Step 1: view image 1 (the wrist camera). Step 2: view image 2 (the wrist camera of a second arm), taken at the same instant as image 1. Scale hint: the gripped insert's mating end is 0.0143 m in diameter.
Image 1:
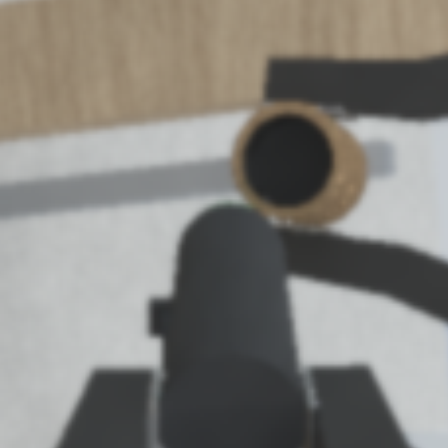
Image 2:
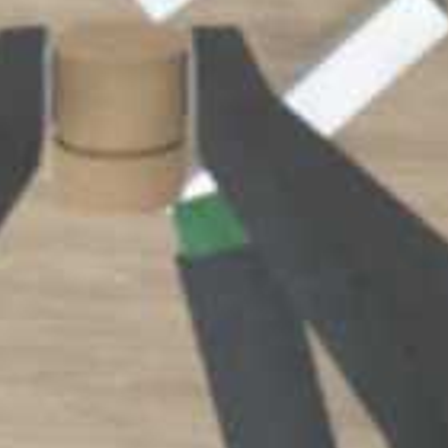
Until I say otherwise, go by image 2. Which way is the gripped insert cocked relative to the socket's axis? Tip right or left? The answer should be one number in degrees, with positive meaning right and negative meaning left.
-15.5
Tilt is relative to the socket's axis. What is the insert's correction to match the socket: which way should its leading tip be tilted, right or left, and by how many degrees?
Right, 15.5 degrees
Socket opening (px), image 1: (287,160)
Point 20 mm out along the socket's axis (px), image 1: (258,148)
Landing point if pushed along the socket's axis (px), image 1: (235,244)
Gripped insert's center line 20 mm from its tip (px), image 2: (247,320)
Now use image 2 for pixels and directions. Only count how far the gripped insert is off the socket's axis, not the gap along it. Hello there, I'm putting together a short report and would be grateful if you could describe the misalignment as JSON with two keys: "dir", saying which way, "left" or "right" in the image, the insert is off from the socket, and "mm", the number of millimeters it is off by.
{"dir": "right", "mm": 14.1}
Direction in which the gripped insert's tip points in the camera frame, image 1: [-0.06, -0.37, 0.93]
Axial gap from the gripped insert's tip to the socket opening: 0.0031 m
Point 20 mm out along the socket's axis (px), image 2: (120,316)
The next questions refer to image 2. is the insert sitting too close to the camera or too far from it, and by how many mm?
too far from the camera, 7.6 mm
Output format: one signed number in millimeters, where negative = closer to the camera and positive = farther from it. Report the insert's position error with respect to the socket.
7.6
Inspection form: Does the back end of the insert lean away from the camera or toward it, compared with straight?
The back end leans 15.9° toward the camera.
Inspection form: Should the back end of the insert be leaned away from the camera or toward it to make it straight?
The back end should be leaned 15.9° away from the camera.
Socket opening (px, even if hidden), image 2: (120,193)
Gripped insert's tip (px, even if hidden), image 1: (230,244)
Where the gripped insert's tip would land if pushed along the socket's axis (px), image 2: (214,175)
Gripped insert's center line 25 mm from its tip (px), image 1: (230,286)
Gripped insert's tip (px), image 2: (213,194)
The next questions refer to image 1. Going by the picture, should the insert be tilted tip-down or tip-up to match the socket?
tip-down
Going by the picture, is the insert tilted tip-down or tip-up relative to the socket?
tip-up
